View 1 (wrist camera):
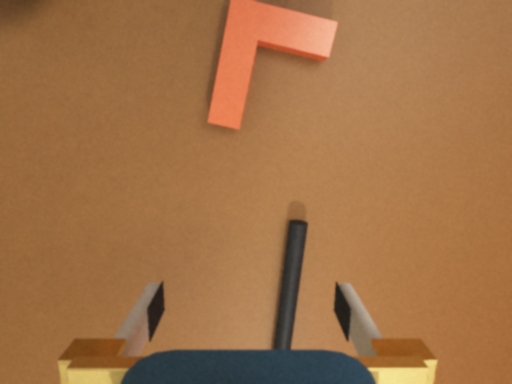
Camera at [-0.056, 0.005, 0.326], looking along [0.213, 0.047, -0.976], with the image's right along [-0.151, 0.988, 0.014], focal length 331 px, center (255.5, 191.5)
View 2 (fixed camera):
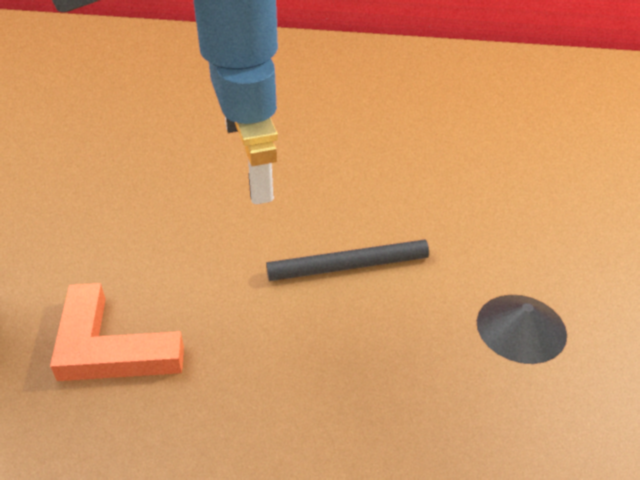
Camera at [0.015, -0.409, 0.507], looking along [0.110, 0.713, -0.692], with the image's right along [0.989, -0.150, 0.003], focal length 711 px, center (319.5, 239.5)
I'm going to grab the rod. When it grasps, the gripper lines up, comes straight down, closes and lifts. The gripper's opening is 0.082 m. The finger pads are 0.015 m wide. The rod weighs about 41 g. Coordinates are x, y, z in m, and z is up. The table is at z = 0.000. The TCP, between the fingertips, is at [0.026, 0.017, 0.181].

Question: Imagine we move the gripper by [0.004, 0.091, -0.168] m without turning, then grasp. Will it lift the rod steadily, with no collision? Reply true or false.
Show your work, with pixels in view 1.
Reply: Open fingertips: [299, 222] and [381, 223]
Their height above the table: 0.013 m
Way in: a finger hits the rod at [299, 230].
Answer: false

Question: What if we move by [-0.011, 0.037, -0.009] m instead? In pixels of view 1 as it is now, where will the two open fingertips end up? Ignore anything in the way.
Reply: [244, 276] and [405, 277]

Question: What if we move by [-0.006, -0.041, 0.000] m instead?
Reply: [78, 272] and [253, 273]

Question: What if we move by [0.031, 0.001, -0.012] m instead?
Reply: [166, 335] and [319, 336]

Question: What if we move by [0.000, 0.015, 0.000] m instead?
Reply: [196, 299] and [365, 300]
